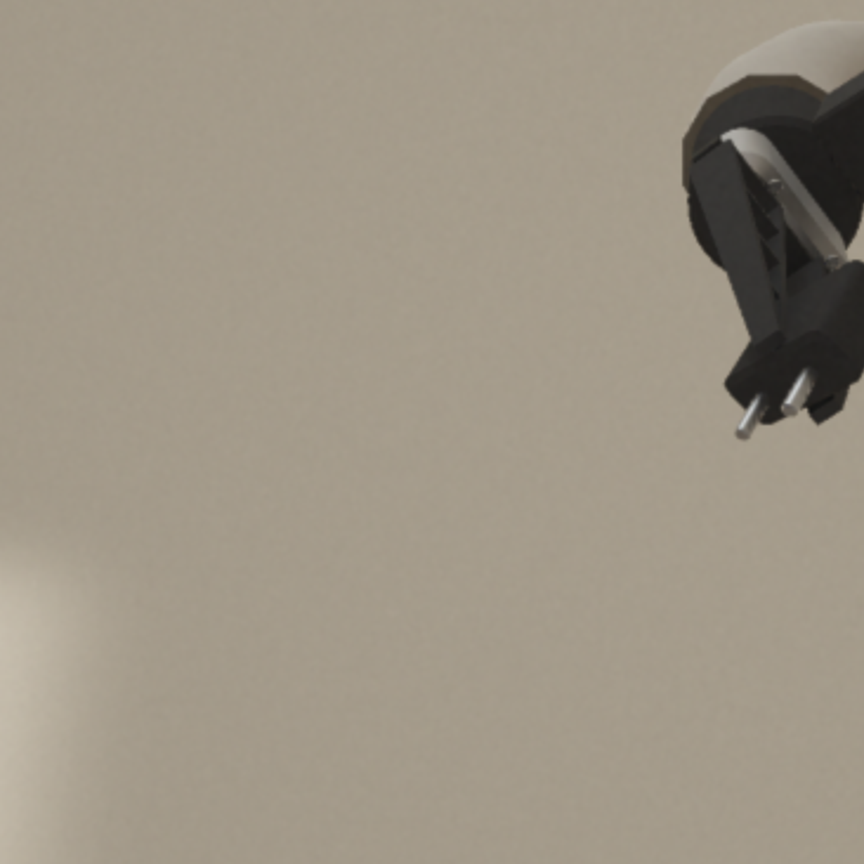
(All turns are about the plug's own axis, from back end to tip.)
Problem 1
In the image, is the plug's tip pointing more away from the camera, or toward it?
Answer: Toward
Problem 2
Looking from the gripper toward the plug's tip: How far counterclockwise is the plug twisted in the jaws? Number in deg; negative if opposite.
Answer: -8
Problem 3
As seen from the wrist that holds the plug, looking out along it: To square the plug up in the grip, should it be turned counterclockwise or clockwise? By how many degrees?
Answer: 8° counterclockwise
